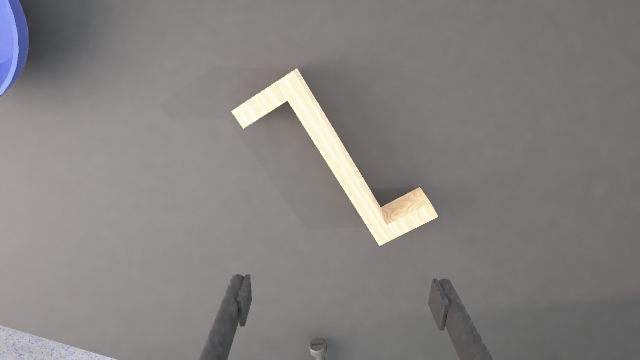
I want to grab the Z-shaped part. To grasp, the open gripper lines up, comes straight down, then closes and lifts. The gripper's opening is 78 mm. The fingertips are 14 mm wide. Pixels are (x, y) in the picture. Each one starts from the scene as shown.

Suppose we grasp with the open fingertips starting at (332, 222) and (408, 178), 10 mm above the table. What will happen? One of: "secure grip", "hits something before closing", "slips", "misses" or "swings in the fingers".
secure grip

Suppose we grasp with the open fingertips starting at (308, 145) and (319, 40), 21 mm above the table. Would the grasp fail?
No.

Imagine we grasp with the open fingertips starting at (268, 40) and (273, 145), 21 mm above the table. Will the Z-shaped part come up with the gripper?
Yes

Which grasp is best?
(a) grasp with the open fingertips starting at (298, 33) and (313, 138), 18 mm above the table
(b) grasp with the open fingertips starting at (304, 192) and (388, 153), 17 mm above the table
(b)

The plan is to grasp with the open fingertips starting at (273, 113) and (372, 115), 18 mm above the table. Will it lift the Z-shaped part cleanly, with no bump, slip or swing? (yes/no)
no

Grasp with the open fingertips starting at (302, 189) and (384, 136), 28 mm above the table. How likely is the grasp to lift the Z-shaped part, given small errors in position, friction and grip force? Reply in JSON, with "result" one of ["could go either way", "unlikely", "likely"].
{"result": "likely"}

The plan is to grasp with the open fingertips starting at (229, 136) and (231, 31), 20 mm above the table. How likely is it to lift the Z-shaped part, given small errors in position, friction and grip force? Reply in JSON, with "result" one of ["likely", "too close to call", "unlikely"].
{"result": "unlikely"}

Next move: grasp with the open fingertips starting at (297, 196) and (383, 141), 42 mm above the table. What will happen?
The fingers miss it, and close on air.
